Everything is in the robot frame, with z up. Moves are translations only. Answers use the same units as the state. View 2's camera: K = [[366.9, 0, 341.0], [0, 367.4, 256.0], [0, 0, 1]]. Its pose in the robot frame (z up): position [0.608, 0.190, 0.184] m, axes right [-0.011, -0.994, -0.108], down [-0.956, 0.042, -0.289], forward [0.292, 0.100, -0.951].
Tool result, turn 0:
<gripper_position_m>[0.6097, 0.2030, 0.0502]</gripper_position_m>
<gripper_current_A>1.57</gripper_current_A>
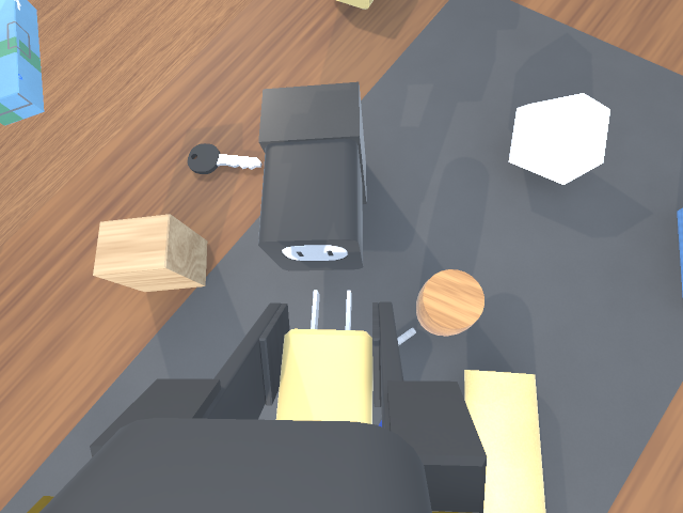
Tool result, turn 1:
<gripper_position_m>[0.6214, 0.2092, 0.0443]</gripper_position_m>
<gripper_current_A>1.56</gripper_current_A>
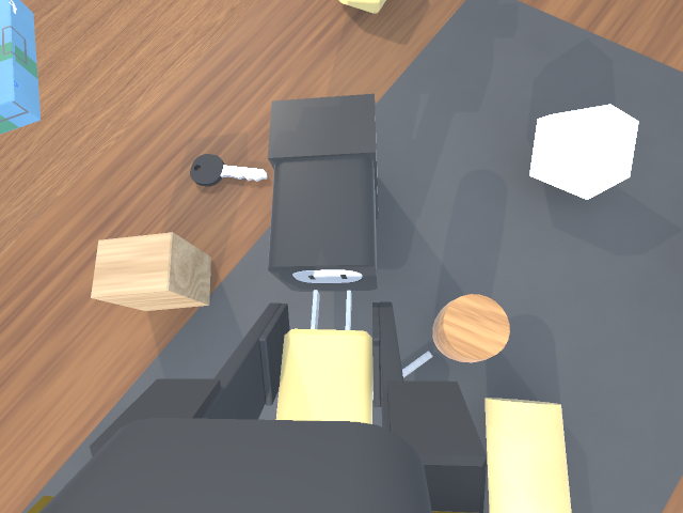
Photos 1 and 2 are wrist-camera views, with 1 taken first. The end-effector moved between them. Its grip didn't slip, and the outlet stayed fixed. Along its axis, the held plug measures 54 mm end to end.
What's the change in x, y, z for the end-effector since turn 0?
[0.0117, 0.0062, -0.0059]

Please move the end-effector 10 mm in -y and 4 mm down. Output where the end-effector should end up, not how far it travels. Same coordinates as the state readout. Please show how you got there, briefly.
Now at [0.6214, 0.2092, 0.0443]
Move by [0.0000, -0.0100, -0.0040]
x: 0.6214 + 0.0000 = 0.6214
y: 0.2092 - 0.0100 = 0.1992
z: 0.0443 - 0.0040 = 0.0403
Final answer: [0.6214, 0.1992, 0.0403]
